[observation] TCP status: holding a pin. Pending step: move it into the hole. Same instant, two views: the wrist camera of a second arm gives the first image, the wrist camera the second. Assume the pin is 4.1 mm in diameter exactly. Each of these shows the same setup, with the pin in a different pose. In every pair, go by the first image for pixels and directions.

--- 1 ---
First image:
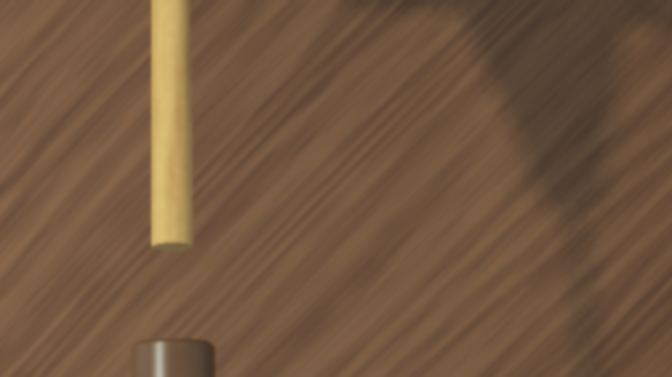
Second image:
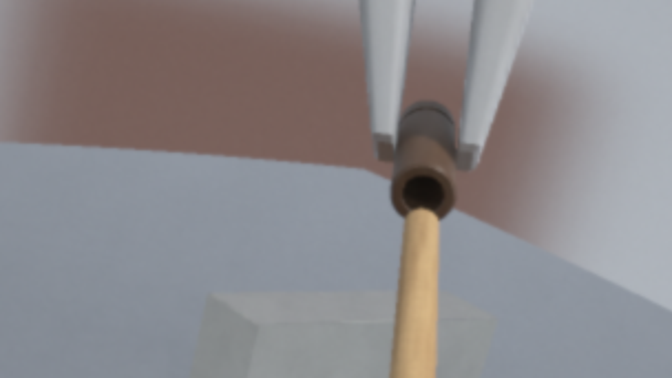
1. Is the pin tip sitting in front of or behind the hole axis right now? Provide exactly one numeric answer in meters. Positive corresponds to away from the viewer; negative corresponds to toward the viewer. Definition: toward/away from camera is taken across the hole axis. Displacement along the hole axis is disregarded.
0.000
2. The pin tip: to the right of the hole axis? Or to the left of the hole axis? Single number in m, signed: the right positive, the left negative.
0.000
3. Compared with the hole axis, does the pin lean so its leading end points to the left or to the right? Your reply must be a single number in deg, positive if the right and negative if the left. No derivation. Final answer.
0
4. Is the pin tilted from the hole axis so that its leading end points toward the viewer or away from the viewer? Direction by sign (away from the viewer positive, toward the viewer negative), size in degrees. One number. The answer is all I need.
0
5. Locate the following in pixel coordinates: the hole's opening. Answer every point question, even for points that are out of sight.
(172, 342)

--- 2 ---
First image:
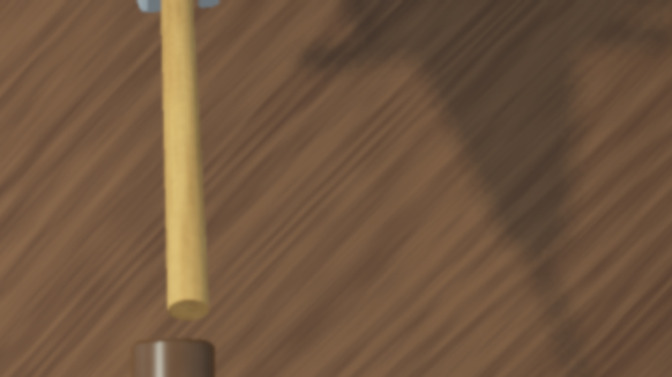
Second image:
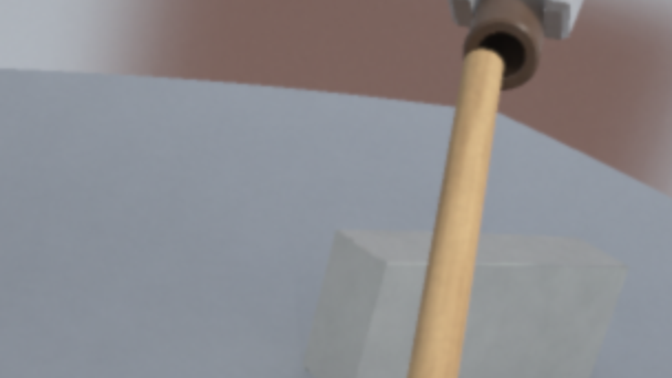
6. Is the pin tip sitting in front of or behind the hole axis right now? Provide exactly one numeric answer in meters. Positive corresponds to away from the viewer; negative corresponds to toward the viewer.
0.000
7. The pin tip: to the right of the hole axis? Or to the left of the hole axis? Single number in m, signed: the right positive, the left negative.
0.002
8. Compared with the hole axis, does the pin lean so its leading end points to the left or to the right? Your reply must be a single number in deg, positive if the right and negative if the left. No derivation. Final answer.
1
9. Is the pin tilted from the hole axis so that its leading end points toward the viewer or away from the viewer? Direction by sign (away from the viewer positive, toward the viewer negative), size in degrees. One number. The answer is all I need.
-22
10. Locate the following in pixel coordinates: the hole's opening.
(172, 342)

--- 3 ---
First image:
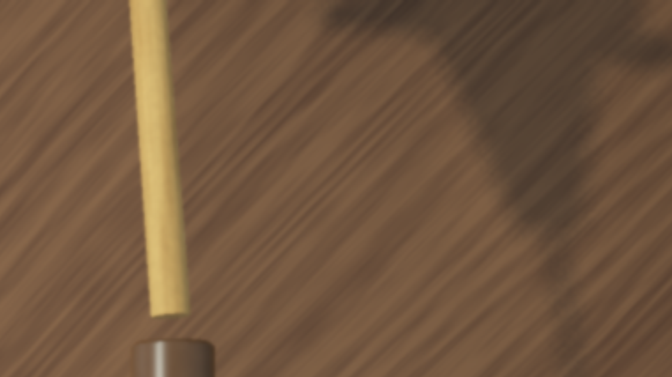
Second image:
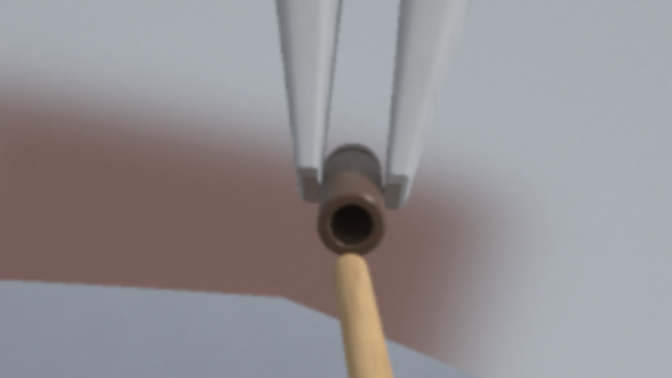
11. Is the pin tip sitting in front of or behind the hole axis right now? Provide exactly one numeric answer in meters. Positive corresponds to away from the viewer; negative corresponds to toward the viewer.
0.005
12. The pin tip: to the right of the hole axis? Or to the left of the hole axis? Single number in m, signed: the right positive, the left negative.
0.000
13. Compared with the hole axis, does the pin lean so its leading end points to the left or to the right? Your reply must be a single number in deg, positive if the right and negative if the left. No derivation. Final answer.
4
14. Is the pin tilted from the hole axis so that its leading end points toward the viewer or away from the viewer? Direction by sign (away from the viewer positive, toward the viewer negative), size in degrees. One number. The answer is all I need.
0
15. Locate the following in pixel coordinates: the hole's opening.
(172, 342)

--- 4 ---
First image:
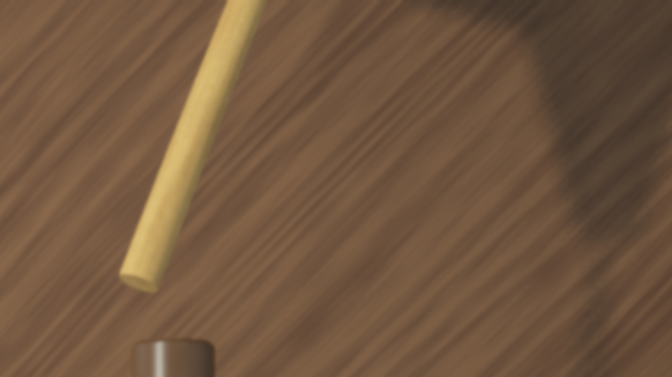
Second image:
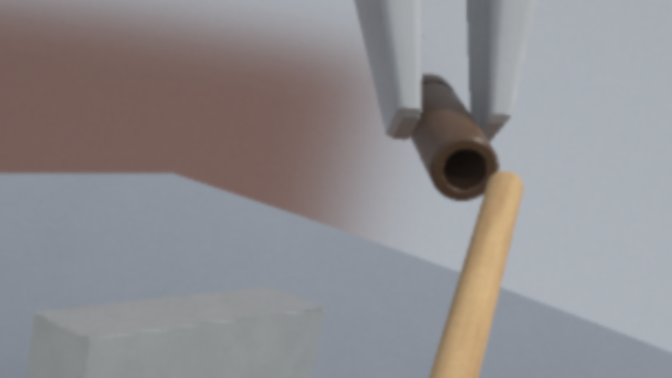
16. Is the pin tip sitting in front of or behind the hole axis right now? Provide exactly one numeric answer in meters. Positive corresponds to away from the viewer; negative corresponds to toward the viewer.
0.000
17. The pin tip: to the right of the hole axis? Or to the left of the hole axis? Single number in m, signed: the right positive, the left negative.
-0.003
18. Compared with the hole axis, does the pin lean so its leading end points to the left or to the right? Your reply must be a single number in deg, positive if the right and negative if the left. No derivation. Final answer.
-19
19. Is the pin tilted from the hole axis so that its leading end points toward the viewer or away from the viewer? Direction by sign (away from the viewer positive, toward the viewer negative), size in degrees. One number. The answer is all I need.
-8
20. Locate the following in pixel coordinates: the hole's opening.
(172, 342)

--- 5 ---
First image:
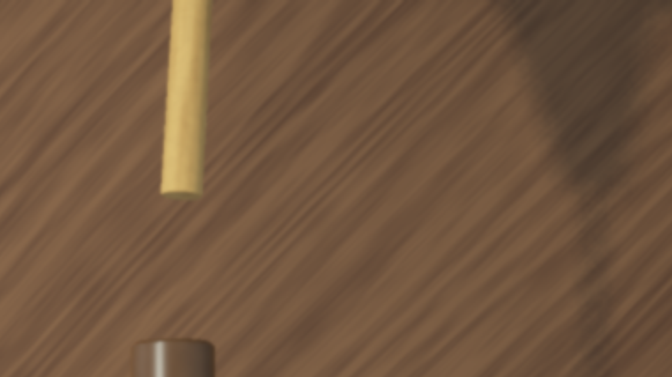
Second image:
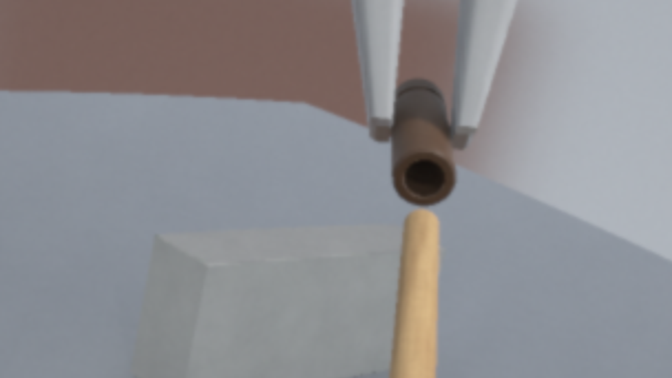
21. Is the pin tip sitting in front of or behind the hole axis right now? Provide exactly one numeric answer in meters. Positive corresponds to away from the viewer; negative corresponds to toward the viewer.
-0.001
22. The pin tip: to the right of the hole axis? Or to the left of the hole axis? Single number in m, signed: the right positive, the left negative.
0.001
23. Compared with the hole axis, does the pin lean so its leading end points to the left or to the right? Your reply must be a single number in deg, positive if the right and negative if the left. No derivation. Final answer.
-4
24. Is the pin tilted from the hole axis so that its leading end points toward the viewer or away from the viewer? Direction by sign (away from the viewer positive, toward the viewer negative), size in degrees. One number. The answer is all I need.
3
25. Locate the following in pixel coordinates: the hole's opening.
(172, 342)
